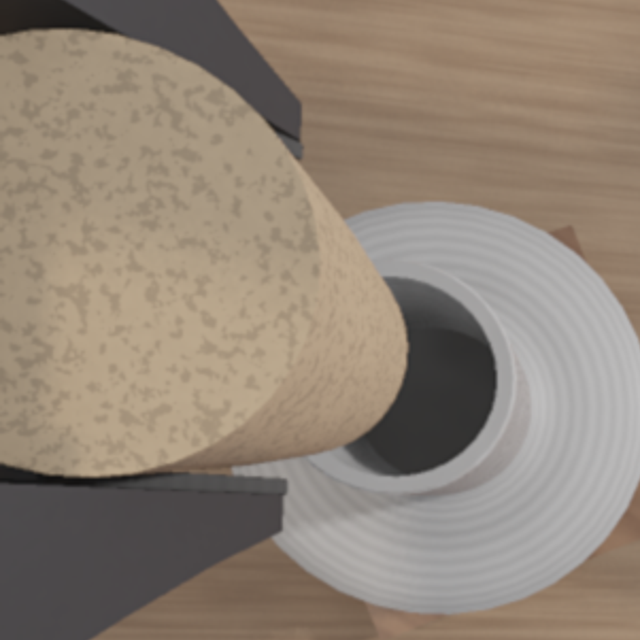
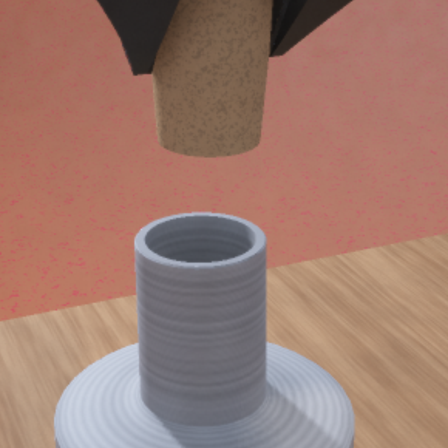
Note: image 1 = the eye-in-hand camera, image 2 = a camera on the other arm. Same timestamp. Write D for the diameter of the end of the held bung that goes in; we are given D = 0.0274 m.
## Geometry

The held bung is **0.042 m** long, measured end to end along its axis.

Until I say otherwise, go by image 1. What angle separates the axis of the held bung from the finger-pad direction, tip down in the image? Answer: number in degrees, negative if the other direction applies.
-1
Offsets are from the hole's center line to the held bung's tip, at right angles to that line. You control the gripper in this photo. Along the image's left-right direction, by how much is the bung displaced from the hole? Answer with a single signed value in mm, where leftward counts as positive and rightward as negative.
+6 mm
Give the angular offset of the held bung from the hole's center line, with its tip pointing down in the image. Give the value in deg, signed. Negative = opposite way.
-1
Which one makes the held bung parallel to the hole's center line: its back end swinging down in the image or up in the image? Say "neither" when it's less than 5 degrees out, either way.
neither
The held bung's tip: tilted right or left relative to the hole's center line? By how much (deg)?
right, 1 degree
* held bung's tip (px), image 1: [290, 345]
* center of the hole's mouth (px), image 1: [394, 376]
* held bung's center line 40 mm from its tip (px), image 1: [98, 260]
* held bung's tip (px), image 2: [208, 139]
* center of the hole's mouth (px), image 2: [200, 238]
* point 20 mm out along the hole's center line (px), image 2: [199, 162]
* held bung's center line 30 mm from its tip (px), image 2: [209, 14]
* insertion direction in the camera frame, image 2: [0.03, 0.96, 0.28]
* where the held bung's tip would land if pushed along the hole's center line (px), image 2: [210, 246]
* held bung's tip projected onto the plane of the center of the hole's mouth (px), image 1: [351, 376]
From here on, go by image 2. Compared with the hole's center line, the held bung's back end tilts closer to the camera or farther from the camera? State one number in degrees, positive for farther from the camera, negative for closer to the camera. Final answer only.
-1
